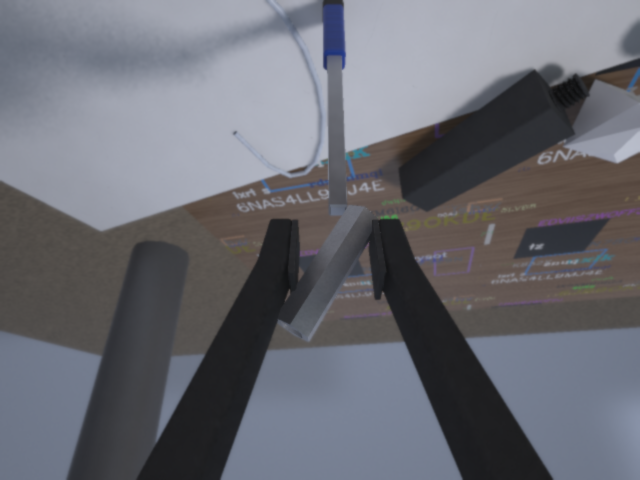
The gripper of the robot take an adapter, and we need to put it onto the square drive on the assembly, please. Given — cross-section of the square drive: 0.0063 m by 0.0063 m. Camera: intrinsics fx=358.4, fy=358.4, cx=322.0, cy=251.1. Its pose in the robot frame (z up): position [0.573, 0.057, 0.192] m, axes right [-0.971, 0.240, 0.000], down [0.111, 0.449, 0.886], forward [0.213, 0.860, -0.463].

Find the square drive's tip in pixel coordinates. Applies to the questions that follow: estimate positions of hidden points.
[337, 211]
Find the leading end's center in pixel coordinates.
[363, 216]
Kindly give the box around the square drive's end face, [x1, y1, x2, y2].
[330, 207, 345, 215]
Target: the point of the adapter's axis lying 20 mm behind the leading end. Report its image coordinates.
[334, 263]
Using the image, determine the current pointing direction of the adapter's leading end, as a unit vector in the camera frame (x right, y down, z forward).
[0.51, -0.78, 0.37]
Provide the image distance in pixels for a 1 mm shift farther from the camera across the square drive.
1.6
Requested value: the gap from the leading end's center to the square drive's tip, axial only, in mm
3
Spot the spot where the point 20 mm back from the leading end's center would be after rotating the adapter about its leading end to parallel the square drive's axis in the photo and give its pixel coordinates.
[366, 270]
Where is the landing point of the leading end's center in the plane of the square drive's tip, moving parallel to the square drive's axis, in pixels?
[362, 209]
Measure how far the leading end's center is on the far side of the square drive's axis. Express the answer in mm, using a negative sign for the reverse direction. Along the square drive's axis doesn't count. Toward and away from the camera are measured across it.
-1
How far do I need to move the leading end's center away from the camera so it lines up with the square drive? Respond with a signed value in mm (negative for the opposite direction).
1
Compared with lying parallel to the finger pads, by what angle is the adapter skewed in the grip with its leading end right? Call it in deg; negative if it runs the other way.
31
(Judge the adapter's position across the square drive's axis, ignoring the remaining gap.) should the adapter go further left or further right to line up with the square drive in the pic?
further left
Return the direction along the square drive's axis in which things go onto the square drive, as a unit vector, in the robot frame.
[0.00, 0.00, -1.00]
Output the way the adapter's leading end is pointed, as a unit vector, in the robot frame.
[-0.50, 0.09, -0.86]
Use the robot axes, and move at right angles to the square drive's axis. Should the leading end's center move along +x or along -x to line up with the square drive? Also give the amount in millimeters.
9 mm +x
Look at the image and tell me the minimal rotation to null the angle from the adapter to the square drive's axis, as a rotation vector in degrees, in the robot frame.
[-5, -30, 0]
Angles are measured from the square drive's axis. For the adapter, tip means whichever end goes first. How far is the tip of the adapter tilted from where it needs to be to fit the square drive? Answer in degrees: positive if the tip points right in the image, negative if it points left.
+31°
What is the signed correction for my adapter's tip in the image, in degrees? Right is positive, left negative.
-31°
